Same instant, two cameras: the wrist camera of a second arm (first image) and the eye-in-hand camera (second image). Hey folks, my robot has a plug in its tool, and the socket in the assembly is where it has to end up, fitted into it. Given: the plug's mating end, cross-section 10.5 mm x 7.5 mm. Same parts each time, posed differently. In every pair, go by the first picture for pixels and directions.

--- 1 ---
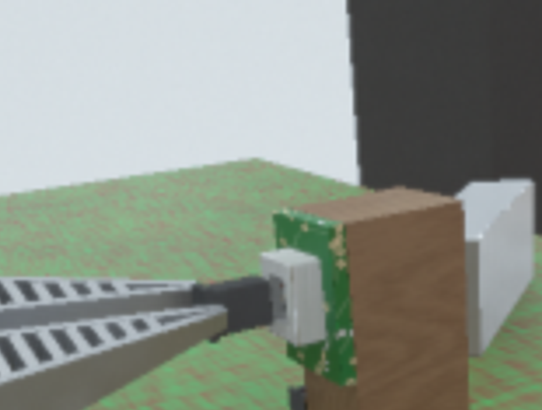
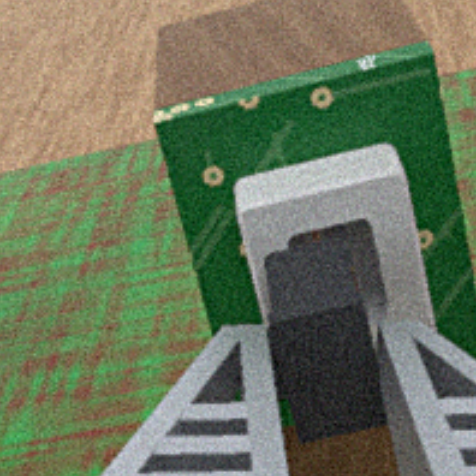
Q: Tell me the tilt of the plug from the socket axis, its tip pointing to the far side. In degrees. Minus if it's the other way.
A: 0
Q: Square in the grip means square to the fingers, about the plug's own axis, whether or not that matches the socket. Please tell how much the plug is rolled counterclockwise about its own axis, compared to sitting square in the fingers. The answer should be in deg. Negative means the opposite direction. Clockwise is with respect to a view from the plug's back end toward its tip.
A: 13
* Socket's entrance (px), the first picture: x=278, y=299

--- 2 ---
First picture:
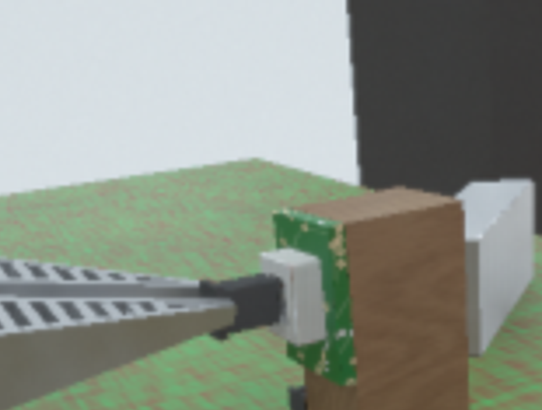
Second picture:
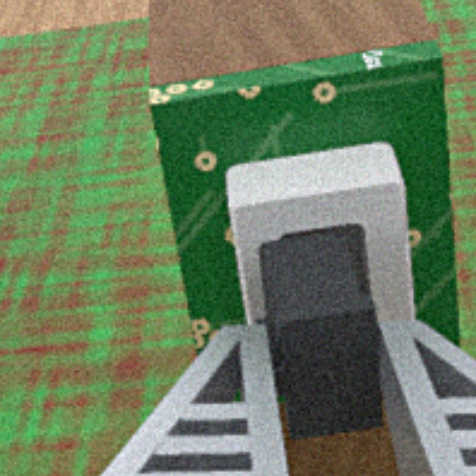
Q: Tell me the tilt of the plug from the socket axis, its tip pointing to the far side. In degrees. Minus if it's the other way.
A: 4
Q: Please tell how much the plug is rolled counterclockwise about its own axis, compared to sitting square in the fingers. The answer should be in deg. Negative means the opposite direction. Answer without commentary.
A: 5
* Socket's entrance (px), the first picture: x=278, y=299

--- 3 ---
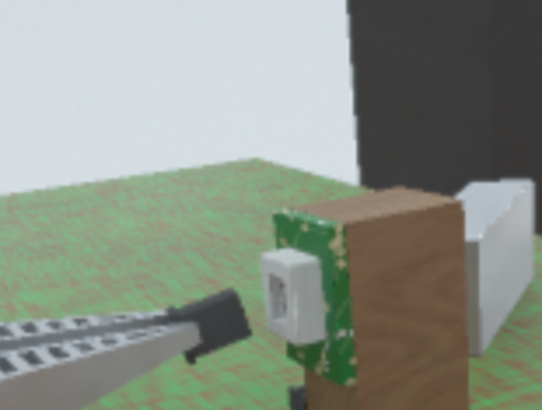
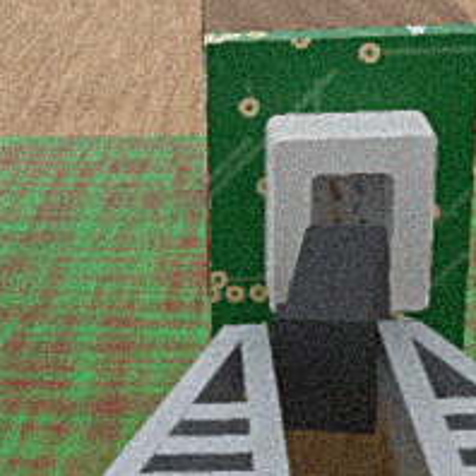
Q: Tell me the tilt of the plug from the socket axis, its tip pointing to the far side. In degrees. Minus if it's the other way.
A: -16
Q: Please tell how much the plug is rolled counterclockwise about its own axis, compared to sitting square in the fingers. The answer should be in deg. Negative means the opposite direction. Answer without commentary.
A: 5
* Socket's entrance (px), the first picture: x=278, y=299

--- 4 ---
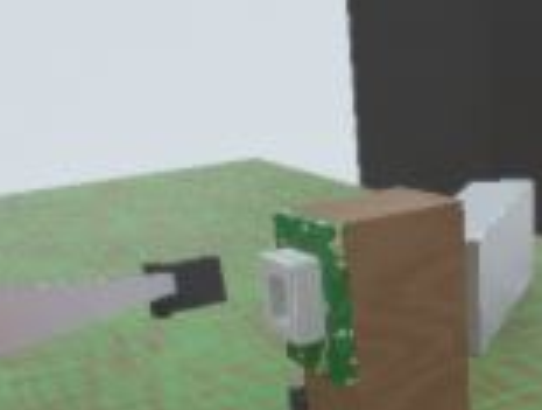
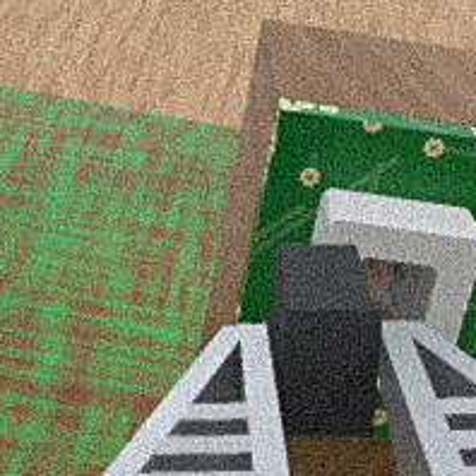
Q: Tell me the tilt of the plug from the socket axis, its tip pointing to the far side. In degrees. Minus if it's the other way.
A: 0
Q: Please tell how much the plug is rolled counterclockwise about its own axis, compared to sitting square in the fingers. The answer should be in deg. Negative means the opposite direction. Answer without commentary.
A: -2
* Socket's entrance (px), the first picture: x=278, y=299

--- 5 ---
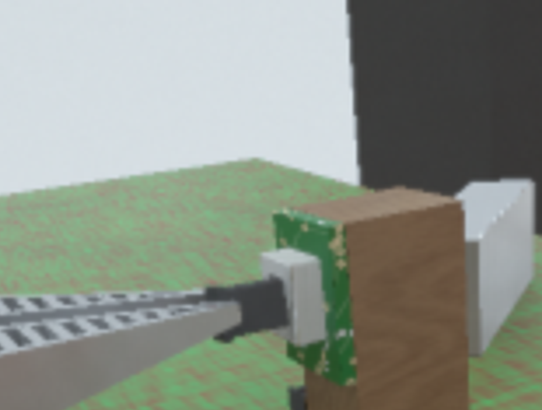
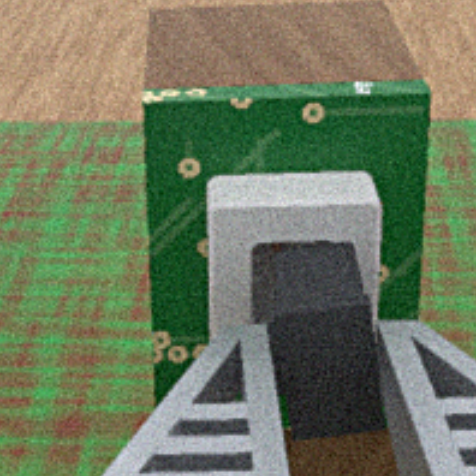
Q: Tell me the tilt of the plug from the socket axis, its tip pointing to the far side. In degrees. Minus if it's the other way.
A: -2
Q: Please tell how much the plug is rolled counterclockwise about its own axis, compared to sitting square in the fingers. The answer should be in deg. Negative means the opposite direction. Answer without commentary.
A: 8
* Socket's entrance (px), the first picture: x=278, y=299
